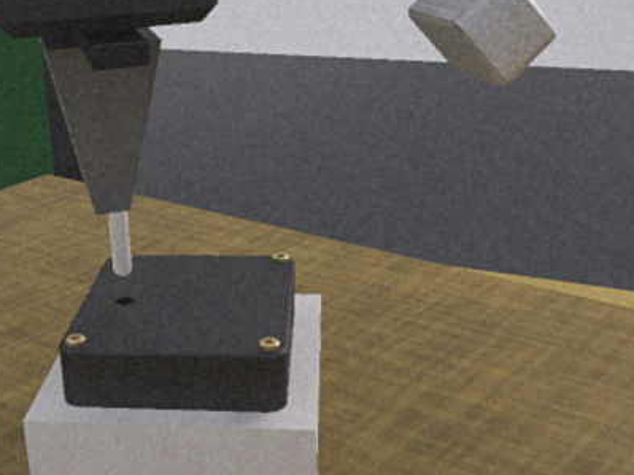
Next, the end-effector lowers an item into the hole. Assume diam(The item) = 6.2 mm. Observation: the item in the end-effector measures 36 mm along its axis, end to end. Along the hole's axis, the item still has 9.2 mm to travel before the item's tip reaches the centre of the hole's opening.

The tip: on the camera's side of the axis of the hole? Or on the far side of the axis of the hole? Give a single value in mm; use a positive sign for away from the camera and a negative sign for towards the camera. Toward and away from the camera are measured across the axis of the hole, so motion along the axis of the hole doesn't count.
0.0
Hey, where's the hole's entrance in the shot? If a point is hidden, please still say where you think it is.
[124, 300]
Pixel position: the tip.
[123, 275]
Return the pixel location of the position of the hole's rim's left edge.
[115, 301]
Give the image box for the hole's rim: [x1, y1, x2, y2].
[115, 297, 134, 304]
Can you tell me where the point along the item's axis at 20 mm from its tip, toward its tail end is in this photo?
[118, 218]
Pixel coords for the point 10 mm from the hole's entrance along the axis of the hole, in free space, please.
[122, 273]
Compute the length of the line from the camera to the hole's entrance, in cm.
34.0 cm
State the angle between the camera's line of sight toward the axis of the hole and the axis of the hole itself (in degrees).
67°
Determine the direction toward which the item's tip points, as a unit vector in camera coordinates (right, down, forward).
[0.06, 0.89, 0.45]
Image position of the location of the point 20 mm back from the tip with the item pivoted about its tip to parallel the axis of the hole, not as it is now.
[118, 218]
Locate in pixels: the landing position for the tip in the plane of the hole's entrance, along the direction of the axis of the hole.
[125, 300]
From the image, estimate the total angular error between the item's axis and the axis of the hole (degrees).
1°
